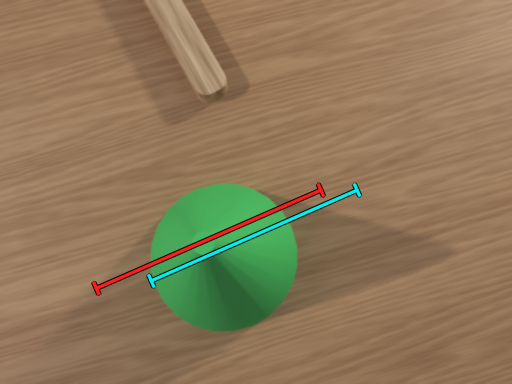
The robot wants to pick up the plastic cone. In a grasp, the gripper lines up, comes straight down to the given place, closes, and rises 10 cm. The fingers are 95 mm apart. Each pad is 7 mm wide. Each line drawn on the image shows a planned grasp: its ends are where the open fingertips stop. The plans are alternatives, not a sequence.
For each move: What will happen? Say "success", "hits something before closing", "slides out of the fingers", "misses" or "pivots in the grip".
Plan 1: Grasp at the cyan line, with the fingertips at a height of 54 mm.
success
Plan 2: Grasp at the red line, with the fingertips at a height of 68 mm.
success
